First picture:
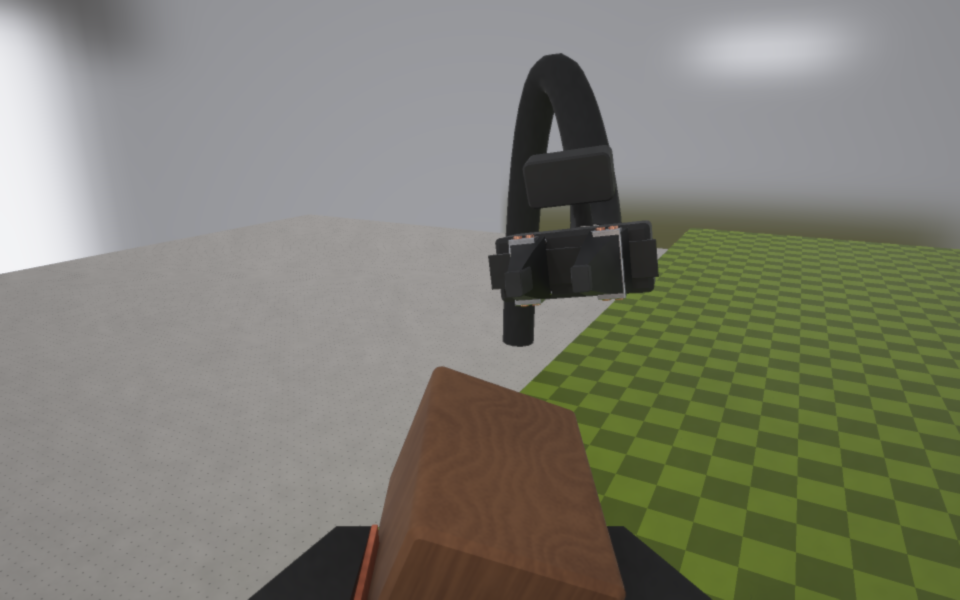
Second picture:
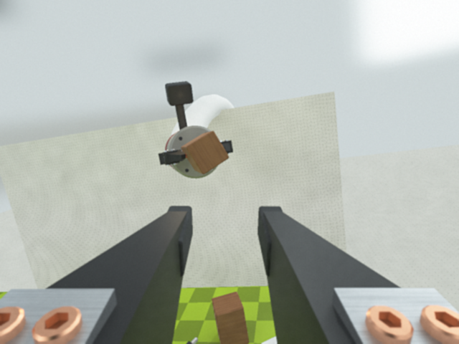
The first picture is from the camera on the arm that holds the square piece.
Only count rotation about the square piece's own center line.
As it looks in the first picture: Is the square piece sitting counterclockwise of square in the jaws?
No
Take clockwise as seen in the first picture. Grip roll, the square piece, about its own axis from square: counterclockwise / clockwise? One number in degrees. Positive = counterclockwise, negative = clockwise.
-21
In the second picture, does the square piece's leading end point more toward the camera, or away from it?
Toward
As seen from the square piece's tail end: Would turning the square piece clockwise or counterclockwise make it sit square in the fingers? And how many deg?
21° counterclockwise
